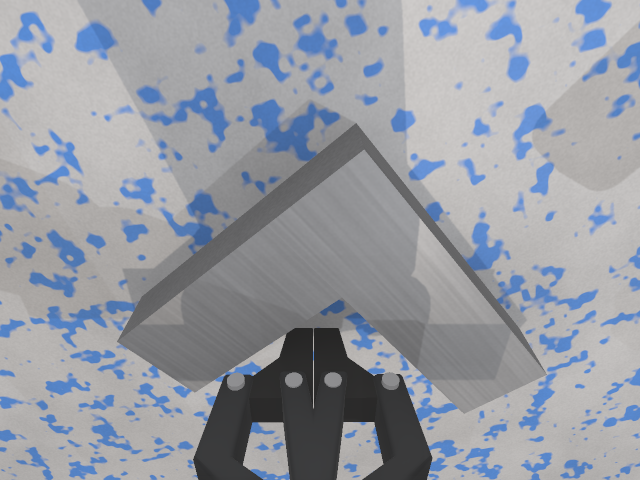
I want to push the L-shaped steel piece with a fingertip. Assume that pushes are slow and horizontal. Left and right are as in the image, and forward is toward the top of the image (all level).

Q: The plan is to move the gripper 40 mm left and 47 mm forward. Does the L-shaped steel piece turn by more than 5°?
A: Yes.

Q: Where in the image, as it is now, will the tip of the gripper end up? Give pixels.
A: (156, 207)
